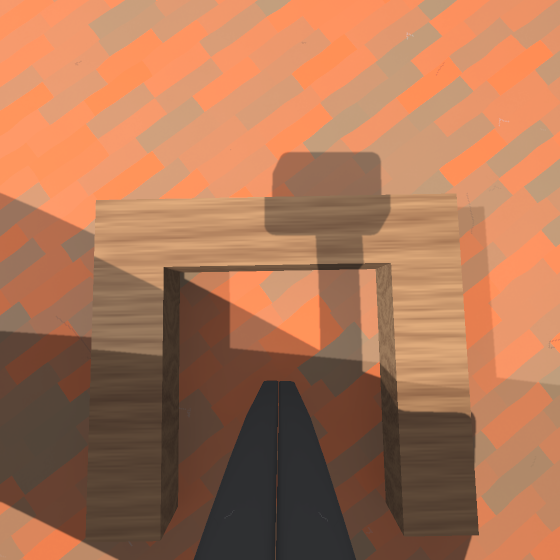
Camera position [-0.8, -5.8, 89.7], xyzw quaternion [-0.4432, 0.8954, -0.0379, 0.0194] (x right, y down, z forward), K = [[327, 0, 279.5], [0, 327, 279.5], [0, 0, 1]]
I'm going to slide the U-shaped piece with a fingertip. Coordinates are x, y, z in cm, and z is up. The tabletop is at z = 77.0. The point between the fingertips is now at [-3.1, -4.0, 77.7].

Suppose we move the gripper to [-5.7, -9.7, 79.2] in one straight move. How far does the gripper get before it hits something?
About 3.4 cm
